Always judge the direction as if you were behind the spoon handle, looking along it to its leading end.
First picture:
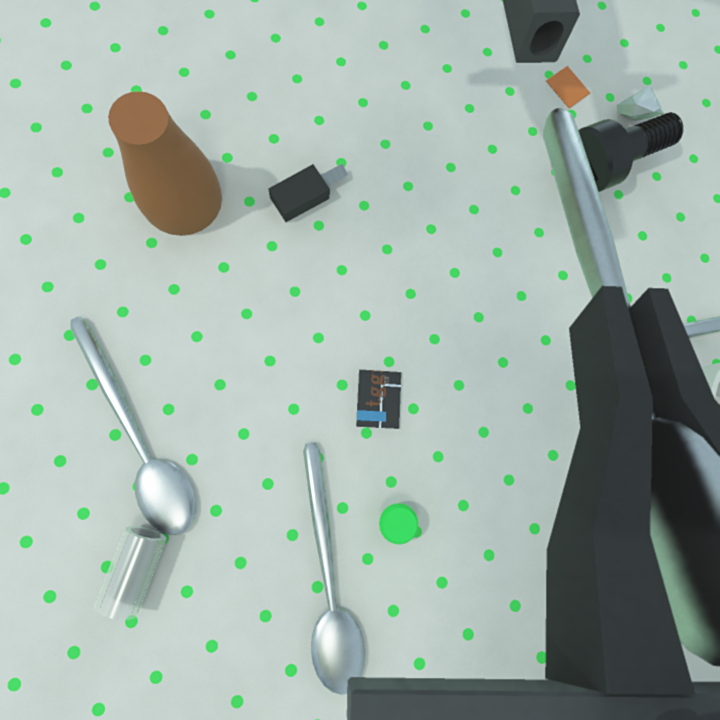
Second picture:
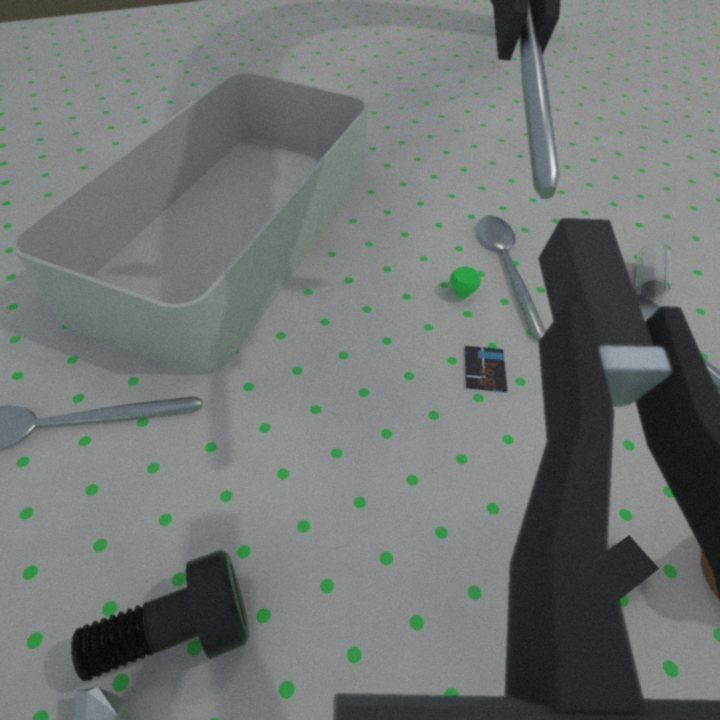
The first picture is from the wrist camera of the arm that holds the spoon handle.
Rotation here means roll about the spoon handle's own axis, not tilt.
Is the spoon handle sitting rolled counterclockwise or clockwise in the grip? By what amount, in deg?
Clockwise, 11°
